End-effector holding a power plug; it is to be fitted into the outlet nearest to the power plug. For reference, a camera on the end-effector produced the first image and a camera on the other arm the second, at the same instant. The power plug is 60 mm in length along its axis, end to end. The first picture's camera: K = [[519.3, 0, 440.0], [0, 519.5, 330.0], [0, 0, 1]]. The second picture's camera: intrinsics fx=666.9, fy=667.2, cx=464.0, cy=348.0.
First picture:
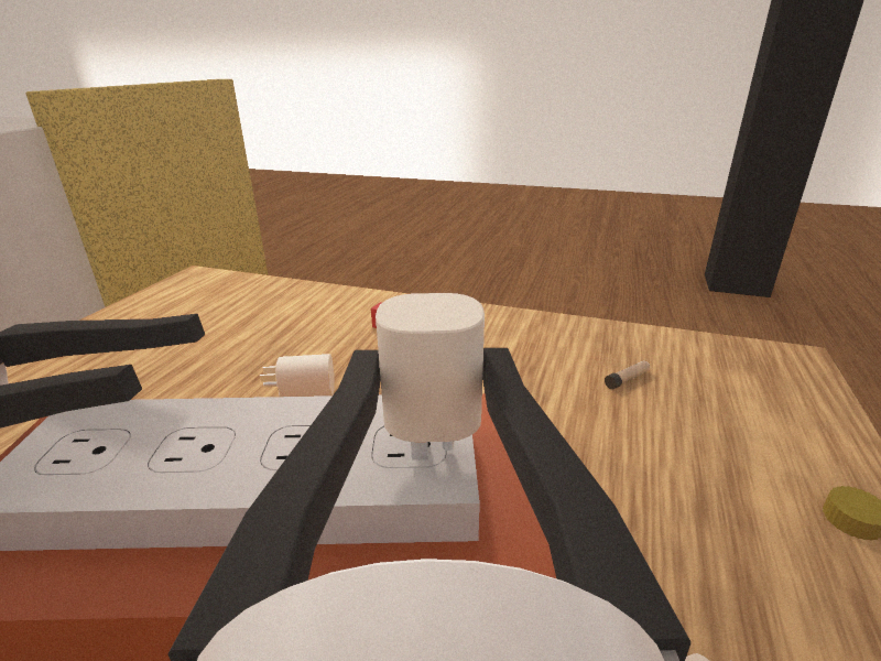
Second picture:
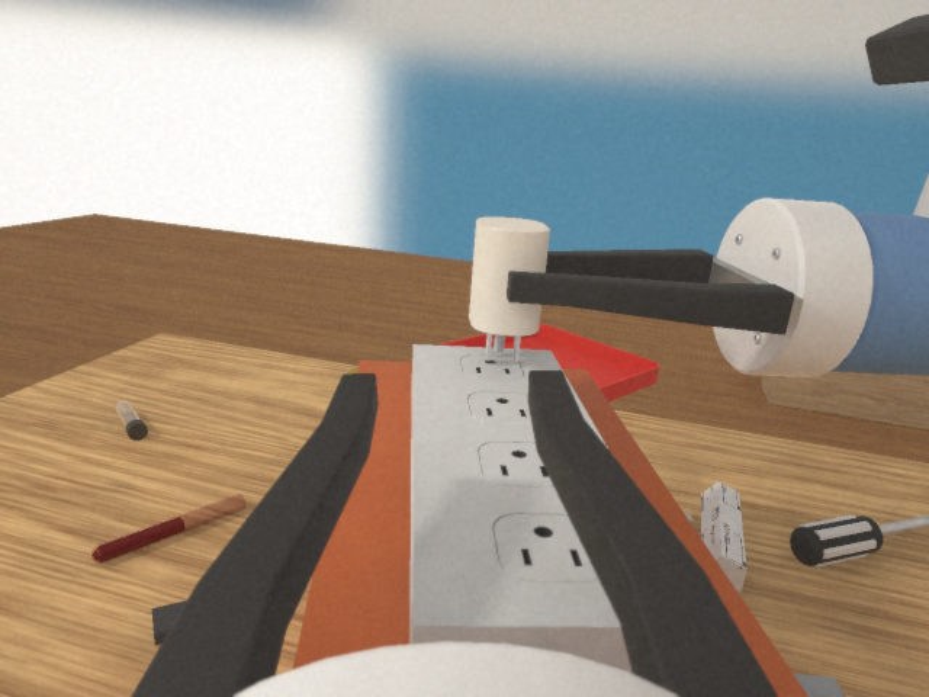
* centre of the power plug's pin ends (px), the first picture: [433, 447]
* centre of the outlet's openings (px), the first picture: [409, 444]
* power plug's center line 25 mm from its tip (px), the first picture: [432, 395]
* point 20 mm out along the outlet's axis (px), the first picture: [407, 403]
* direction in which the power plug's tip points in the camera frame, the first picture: [0.01, 0.88, 0.47]
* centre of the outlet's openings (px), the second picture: [491, 366]
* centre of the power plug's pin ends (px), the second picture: [500, 355]
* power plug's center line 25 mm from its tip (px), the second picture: [505, 302]
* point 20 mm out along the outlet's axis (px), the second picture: [495, 323]
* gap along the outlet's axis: 2.0 mm
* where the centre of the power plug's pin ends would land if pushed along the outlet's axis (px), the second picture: [499, 359]
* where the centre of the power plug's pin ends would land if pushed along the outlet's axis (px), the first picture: [433, 451]

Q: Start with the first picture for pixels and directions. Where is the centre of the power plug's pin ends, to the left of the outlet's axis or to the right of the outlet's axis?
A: right

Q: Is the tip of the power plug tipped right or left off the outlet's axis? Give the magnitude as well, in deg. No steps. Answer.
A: 0°

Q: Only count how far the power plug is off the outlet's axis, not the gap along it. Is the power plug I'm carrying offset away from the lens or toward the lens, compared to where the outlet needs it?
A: It's offset toward the lens.
